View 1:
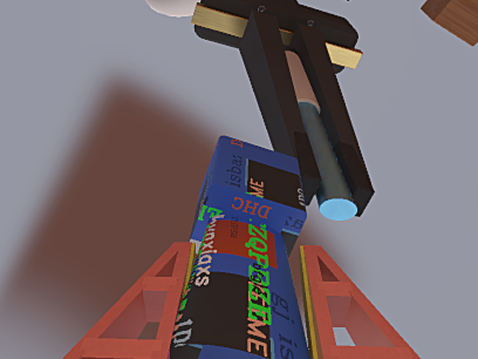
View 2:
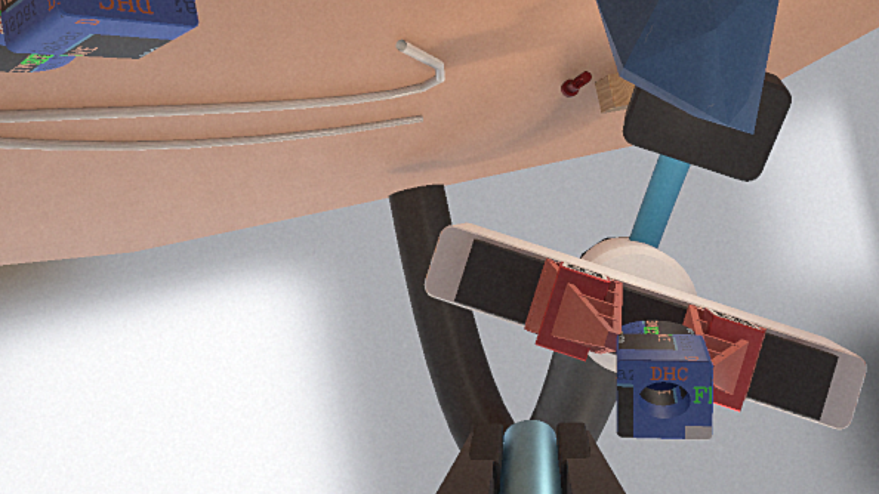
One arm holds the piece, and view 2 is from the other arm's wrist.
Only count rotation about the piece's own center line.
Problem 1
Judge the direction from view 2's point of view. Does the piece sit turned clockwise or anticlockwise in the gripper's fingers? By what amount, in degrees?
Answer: Anticlockwise, 18 deg
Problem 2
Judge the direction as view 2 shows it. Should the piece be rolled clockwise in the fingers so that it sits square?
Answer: Yes
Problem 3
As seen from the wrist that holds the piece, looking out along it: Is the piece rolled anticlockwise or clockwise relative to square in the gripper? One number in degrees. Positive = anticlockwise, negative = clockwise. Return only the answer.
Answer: -18
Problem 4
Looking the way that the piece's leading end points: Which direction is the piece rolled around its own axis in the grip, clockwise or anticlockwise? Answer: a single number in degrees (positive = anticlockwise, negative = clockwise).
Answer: -18
